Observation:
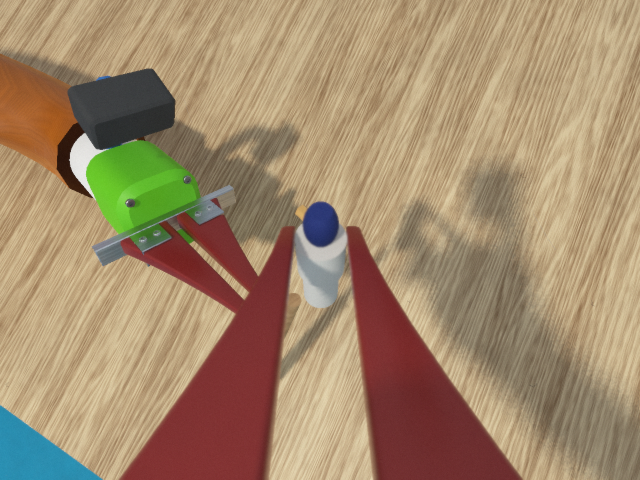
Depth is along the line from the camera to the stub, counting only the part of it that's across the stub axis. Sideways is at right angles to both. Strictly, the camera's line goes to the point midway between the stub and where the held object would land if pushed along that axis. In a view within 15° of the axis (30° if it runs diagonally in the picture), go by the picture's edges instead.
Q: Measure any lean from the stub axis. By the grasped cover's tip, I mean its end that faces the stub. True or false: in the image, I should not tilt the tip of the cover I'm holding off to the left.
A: False
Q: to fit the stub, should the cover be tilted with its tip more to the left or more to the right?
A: left
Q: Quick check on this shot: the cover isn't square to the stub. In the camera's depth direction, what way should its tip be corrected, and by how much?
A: Toward the camera, 6°
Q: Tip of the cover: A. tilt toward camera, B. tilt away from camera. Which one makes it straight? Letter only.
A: A
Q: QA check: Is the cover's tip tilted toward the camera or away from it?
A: The tip is tilted 6° away from the camera.
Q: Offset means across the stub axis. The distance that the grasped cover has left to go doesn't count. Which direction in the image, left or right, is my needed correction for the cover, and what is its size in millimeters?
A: Left, 8 mm
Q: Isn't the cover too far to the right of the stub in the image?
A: Yes
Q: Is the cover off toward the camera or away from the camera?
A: away from the camera
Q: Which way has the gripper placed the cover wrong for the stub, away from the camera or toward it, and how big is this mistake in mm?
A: Away from the camera, 6 mm.
